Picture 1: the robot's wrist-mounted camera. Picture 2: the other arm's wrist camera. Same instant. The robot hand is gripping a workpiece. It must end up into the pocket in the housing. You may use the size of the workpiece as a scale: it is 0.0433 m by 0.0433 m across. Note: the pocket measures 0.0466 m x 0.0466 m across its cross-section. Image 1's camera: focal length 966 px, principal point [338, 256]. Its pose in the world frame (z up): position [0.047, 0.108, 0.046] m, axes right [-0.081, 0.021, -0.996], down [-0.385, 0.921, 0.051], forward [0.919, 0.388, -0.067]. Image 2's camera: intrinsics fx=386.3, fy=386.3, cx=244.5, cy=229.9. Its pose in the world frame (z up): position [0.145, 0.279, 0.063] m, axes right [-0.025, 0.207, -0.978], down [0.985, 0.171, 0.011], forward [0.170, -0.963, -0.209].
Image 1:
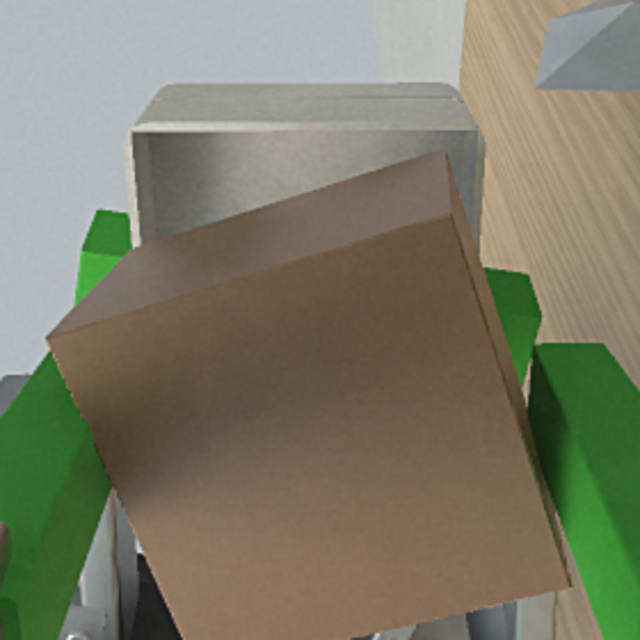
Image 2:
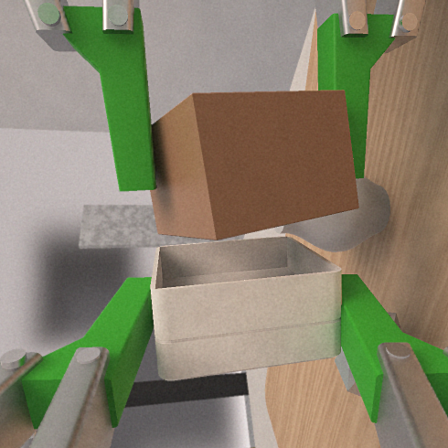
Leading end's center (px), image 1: [338, 347]
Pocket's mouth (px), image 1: [307, 288]
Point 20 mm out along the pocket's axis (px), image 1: [304, 355]
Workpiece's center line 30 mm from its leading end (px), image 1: [314, 458]
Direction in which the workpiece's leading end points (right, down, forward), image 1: [0.09, -0.30, 0.95]
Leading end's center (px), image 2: [251, 222]
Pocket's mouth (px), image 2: [235, 256]
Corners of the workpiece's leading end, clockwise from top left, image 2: [157, 234], [271, 211], [359, 208], [216, 240]
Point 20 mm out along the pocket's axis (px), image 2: [232, 191]
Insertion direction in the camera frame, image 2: [0.04, 0.98, 0.18]
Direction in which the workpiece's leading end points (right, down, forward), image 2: [0.15, 0.98, 0.11]
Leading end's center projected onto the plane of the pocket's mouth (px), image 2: [252, 258]
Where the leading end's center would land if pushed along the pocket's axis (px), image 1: [337, 311]
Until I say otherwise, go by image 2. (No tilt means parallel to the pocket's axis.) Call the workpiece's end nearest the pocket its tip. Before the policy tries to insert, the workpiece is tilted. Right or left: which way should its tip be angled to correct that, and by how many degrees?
Left, 6 degrees
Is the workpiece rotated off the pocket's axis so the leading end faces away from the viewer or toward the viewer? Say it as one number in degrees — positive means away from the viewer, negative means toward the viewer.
-4
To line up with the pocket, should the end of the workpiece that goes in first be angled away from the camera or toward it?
away
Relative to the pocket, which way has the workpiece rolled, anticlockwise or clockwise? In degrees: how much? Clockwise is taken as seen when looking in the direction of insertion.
Anticlockwise, 19°
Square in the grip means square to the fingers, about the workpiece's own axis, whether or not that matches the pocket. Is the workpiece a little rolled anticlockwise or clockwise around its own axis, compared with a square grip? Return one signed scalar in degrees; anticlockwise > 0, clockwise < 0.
19
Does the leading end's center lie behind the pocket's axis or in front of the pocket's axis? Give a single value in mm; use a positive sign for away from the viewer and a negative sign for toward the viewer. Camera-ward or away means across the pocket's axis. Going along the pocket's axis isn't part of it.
-3
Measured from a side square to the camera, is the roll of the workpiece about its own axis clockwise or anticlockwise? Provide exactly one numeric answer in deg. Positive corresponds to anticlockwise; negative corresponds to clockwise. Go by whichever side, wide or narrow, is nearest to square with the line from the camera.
30
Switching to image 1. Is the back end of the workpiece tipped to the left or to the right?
left
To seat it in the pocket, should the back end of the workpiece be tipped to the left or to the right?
right
